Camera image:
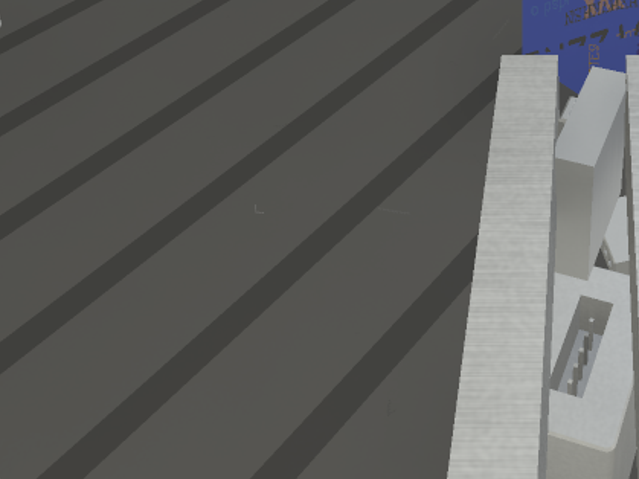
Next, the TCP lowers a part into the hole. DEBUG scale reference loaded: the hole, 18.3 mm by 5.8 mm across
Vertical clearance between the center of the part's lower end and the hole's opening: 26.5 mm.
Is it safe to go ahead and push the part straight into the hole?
Yes. It's lined up and straight, so push it straight in.
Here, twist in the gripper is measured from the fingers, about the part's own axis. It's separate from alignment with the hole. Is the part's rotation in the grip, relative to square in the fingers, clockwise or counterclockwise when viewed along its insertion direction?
Clockwise
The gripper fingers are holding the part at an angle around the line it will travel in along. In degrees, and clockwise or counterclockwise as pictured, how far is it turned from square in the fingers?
16 degrees, clockwise
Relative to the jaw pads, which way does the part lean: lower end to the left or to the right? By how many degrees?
2° left
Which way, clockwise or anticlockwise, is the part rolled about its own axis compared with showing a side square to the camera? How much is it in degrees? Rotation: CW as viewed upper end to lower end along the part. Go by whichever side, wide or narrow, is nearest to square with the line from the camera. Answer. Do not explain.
14° clockwise
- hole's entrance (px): (581,343)
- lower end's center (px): (587,230)
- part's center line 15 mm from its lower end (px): (591,156)
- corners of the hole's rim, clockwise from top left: (580,294), (613,303), (582,398), (546,387)
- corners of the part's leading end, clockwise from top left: (587,184), (620,192), (587,282), (550,272)
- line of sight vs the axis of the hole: 36°
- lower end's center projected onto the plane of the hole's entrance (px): (581,343)
